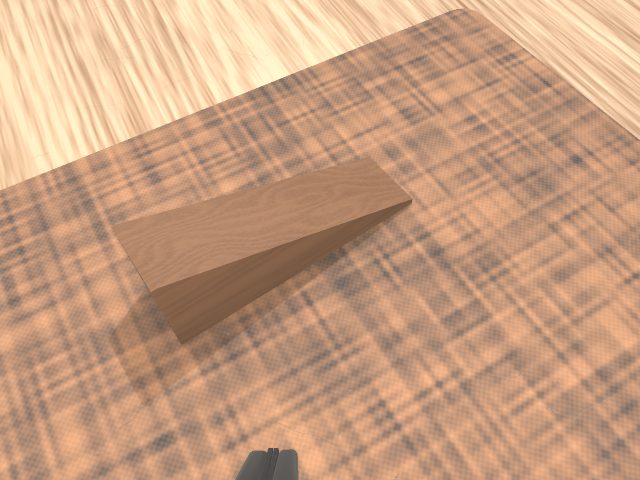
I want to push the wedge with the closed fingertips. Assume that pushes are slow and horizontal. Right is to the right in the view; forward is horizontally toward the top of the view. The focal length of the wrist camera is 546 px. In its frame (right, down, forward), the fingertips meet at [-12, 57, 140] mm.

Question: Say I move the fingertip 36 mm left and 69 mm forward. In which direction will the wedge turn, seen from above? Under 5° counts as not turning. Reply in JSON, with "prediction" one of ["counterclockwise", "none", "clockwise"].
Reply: {"prediction": "clockwise"}

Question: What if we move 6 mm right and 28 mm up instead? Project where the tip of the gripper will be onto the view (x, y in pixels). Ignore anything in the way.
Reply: [291, 435]
